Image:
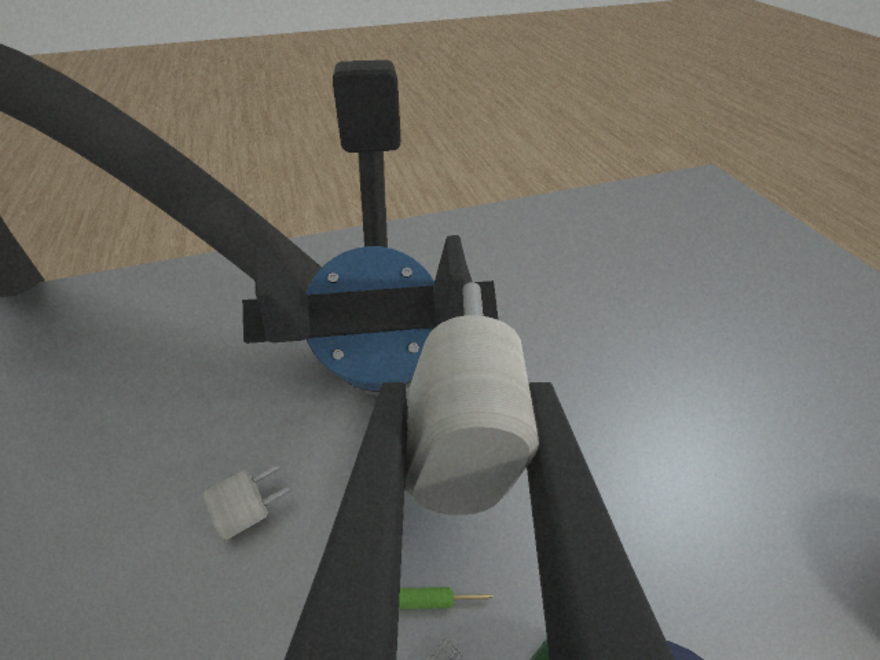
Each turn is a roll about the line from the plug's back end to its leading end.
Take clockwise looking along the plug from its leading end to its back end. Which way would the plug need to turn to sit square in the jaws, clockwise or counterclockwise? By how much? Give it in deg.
Clockwise, 14.9°
